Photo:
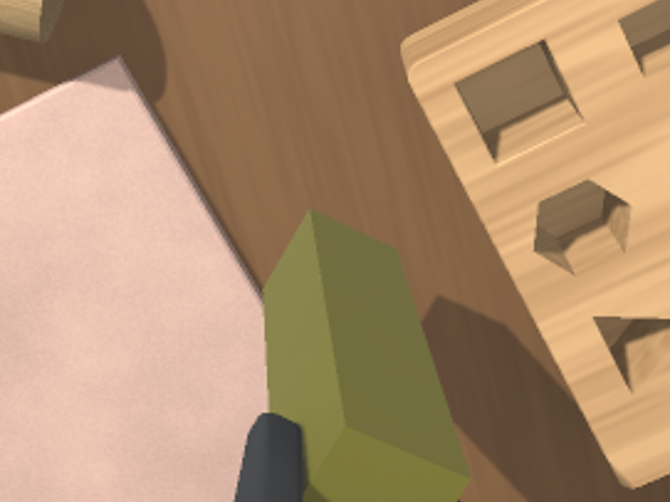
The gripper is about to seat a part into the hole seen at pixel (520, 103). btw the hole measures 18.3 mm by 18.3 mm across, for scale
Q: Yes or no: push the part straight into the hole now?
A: No. Swing the part's rear end 4 degrees left, pivoting on its tip. Turn it 34 degrees clockwise, as seen from its rear end. Move the part 41.6 mm right and 16.6 mm towards the camera. Then guide it straight in.
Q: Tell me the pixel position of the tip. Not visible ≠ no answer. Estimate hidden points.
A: [329, 269]
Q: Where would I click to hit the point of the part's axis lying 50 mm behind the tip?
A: [362, 449]
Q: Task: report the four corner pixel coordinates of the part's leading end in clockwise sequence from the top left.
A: [309, 208], [396, 248], [348, 327], [262, 289]
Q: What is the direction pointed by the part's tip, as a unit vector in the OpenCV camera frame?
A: [-0.08, -0.28, 0.96]
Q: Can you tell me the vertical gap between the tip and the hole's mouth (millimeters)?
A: 13.3 mm
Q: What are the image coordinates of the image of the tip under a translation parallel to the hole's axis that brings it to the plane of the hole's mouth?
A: [328, 235]
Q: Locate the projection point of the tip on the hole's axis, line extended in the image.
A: [535, 129]
